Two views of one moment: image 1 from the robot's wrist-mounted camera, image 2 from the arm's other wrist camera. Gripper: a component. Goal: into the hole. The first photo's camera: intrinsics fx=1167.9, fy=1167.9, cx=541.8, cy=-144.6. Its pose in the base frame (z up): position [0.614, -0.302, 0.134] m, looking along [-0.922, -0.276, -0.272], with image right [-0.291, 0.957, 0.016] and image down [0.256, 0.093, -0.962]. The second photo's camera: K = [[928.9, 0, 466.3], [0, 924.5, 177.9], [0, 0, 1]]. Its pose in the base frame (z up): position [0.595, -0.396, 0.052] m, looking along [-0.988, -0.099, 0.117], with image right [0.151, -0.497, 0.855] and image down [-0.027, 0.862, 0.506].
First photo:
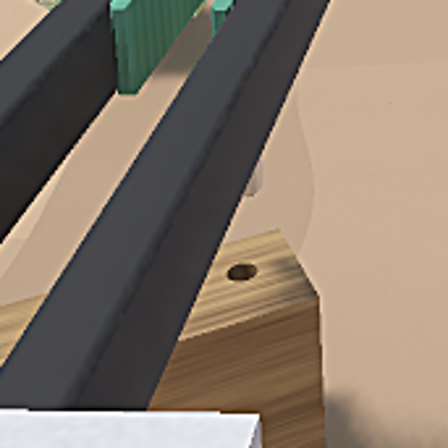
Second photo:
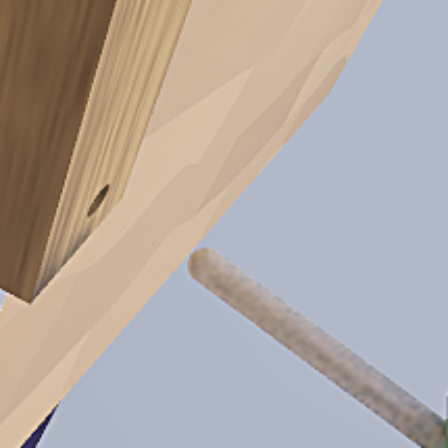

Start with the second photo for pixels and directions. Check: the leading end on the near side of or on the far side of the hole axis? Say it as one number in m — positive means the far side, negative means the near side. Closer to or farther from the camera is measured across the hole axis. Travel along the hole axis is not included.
0.002

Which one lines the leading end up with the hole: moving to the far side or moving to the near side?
Near side

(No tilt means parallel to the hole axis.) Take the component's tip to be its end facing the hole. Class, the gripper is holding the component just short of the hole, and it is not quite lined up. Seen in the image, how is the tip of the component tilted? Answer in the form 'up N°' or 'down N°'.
up 7°

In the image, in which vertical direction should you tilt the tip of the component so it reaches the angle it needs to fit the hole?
Down

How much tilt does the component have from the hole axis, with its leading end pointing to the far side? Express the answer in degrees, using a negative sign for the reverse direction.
8

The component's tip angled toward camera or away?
away
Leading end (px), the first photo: (249, 193)
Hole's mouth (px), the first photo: (242, 272)
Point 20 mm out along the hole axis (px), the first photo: (234, 147)
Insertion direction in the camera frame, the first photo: [-0.02, 0.96, 0.27]
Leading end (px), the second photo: (191, 255)
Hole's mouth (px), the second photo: (98, 200)
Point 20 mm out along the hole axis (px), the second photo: (257, 288)
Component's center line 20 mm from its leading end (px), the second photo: (331, 358)
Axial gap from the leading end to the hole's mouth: 0.012 m
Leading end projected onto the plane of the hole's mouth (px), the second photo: (100, 204)
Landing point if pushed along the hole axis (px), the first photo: (253, 263)

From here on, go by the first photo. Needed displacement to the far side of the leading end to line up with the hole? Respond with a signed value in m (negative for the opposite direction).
-0.002
